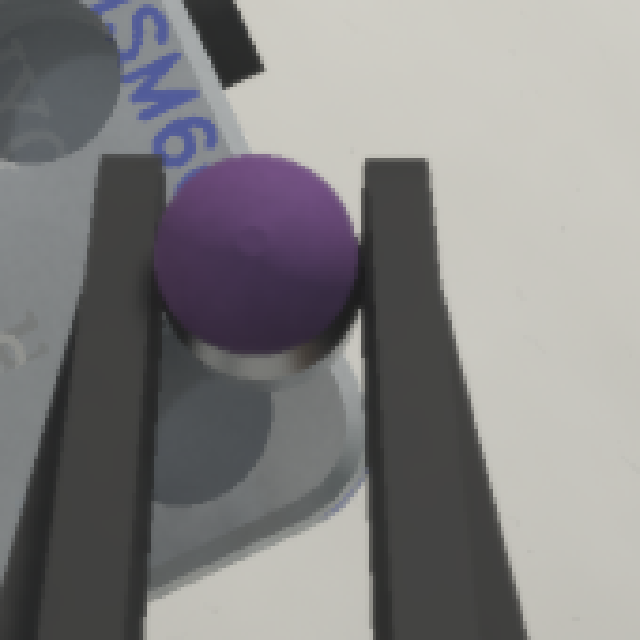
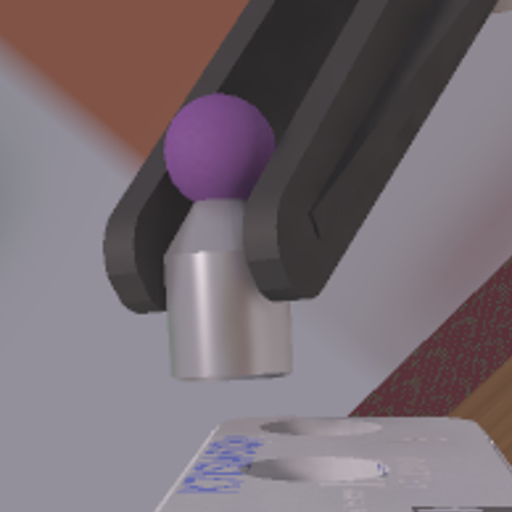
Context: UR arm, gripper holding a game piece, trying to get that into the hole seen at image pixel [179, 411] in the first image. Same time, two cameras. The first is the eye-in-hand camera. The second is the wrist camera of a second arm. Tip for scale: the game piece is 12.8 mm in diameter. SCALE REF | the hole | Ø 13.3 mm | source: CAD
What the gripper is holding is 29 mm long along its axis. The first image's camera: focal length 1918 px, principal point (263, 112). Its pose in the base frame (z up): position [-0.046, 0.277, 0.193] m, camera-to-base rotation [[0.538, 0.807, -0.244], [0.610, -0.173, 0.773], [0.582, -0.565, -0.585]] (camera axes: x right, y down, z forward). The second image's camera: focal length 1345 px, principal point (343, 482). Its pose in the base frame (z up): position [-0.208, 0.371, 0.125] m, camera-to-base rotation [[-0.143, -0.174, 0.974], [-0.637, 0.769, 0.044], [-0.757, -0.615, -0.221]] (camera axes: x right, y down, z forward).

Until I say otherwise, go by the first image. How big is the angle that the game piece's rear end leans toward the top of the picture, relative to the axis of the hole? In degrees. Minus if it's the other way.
-2
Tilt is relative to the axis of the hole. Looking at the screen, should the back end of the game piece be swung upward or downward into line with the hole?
upward
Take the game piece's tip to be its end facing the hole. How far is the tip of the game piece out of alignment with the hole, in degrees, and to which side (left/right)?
4 degrees, left
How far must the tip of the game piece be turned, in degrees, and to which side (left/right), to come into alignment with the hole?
4 degrees, right
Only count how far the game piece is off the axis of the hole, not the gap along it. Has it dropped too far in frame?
No
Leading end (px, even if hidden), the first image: (266, 297)
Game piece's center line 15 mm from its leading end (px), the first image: (260, 271)
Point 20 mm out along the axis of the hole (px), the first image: (134, 384)
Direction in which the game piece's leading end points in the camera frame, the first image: [0.03, 0.20, 0.98]
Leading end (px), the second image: (232, 378)
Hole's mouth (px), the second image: (320, 427)
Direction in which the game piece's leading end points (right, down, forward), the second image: [0.04, 0.99, 0.12]
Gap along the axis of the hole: 6 mm
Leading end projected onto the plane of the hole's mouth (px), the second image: (233, 431)
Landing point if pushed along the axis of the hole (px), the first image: (274, 308)
